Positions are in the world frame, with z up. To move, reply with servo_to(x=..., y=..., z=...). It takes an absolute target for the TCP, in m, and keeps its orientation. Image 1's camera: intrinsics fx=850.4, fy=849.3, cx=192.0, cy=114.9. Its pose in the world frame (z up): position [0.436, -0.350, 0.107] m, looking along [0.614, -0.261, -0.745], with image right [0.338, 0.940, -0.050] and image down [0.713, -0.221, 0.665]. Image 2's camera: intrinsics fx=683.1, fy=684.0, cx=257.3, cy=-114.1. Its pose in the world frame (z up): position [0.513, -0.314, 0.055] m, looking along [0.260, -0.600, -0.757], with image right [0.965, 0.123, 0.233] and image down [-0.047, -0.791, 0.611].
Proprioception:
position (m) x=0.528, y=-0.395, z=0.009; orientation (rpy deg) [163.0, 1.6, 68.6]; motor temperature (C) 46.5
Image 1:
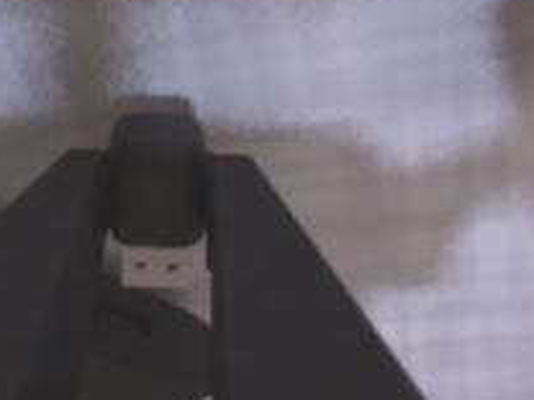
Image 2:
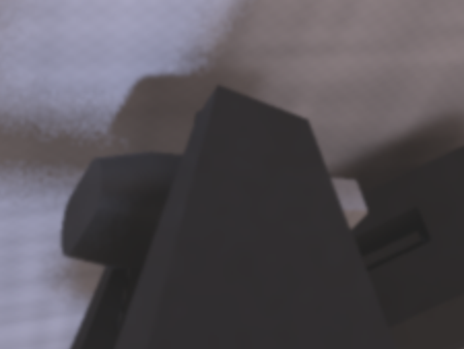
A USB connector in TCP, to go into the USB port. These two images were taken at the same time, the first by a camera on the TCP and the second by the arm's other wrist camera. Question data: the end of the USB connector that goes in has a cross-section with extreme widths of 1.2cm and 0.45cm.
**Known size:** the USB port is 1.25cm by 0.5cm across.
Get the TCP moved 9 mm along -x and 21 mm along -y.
servo_to(x=0.519, y=-0.416, z=0.009)

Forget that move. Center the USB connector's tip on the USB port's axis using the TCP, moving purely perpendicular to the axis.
servo_to(x=0.530, y=-0.394, z=0.008)
